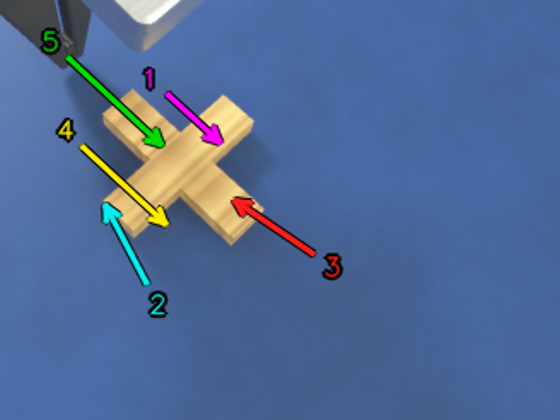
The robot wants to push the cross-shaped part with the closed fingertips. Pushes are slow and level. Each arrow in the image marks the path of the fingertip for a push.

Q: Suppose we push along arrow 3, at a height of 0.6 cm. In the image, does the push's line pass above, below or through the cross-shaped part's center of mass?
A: Through it

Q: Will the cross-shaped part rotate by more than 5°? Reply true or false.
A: false
